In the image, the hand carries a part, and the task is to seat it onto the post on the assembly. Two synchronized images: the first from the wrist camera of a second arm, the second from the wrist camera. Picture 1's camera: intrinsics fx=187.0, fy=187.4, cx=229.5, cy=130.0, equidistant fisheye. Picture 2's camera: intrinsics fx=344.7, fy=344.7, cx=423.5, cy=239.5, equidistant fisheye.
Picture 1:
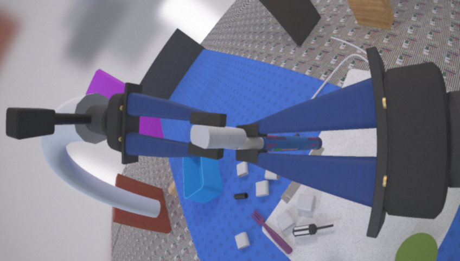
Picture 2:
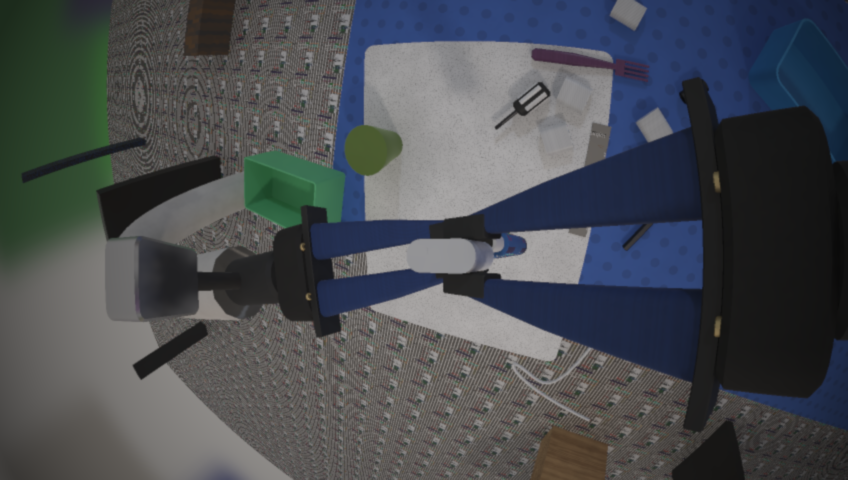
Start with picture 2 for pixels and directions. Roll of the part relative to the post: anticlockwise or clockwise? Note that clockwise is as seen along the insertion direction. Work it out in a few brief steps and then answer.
Across its leading end, its midline runs from x=463, y=270 to x=463, y=241
Matched to the post, that would run from x=465, y=270 to x=461, y=242
So it's rolled about 9° clockwise
Final answer: clockwise

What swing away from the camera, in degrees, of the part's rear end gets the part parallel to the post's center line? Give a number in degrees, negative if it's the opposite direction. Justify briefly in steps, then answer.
If it were straight, the part would be seen about 17° from end-on
It's seen about 19° from end-on
Its rear end leans 19 - 17 = 2° further from the camera, so its leading end points nearer to the camera
Final answer: -2

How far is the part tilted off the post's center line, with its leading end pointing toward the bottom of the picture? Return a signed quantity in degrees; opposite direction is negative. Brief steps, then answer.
Leading end at x=463, y=256
30 mm back along its center line: x=440, y=255
If it were straight, that would be at x=443, y=256
The difference has a component of 1.0 px toward the top of the picture
At about 2.33 px/mm, that's 1.0 / 2.33 = 0.4 mm
Its rear end leans asin(0.4 / 30) = 1° that way, so its leading end points toward the bottom of the picture
Final answer: 1

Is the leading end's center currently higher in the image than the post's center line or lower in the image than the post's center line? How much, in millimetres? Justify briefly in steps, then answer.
Leading end at x=463, y=256, post at x=470, y=244
Gap along the axis ≈ 0.7 mm
Pushed straight on, it lands at x=463, y=256
Its miss has a component of 11.3 px toward the bottom of the picture
Scale that way ≈ 1.96 px/mm
Offset = 11.3 / 1.96 = 5.8 mm
Final answer: lower, 5.8 mm

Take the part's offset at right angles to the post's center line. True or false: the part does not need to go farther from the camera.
True

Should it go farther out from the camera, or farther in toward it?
Farther in toward the camera, 3.2 mm.
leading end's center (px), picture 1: x=234, y=136
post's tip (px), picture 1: x=232, y=143
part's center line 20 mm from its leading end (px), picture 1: x=212, y=136
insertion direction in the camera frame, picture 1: [0.84, 0.05, 0.54]
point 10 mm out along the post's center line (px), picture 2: x=464, y=244
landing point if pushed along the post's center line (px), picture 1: x=234, y=136

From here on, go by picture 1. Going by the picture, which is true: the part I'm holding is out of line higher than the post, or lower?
higher

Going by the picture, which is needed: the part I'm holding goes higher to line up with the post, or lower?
lower
